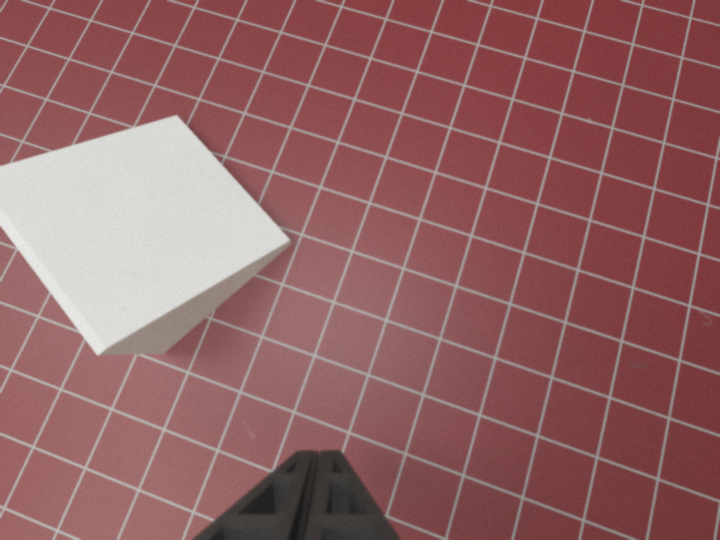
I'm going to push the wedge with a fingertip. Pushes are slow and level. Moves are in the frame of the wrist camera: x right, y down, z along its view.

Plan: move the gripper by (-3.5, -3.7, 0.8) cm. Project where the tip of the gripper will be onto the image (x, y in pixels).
(169, 287)

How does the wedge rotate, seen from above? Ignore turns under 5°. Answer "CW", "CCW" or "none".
none
